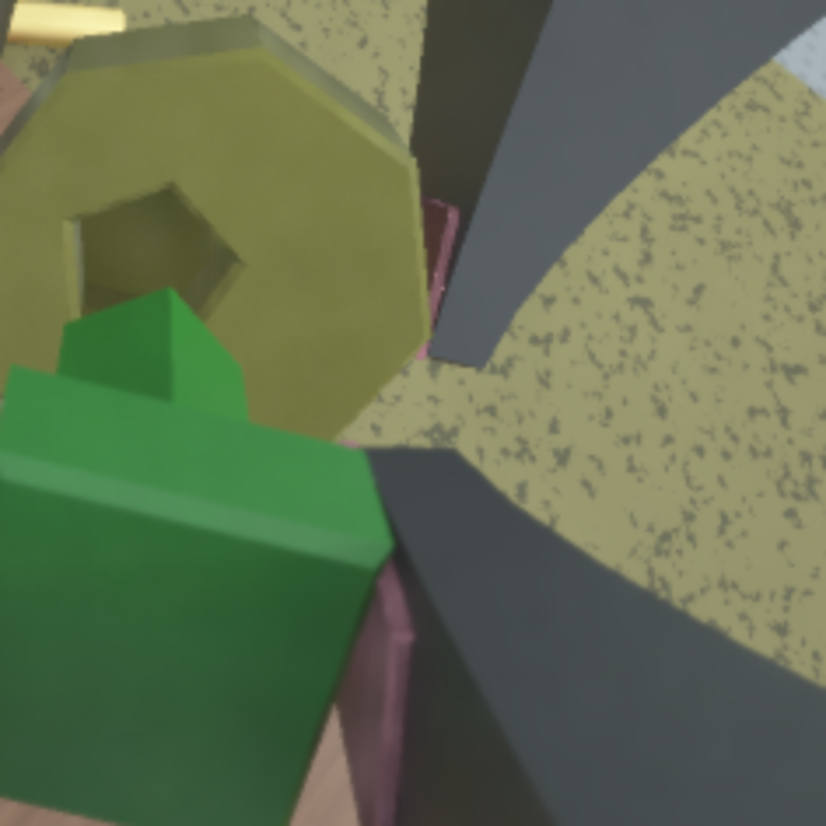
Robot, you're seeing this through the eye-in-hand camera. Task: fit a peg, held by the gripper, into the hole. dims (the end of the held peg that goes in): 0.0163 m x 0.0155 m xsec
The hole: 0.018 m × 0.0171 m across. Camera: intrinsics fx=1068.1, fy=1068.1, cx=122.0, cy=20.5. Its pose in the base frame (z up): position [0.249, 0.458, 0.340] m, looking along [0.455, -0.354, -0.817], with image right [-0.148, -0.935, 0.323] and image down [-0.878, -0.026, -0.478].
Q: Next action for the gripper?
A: It's lined up and straight, so push it straight in.

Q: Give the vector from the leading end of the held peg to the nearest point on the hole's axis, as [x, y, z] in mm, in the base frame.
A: [0.0, 0.0, 0.0]

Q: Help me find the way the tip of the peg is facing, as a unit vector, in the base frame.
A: [0.64, -0.37, -0.67]

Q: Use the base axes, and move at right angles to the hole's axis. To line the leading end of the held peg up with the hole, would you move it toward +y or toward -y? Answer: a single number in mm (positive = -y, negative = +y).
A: 0.0

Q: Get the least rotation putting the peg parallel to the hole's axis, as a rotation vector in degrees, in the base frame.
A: [0, 0, 0]
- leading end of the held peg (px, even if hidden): (145, 364)
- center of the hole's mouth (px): (146, 270)

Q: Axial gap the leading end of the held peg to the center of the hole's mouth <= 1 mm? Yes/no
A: no
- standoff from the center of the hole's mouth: 18.5 mm
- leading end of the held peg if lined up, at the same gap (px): (146, 364)
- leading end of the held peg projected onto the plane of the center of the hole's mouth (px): (146, 270)
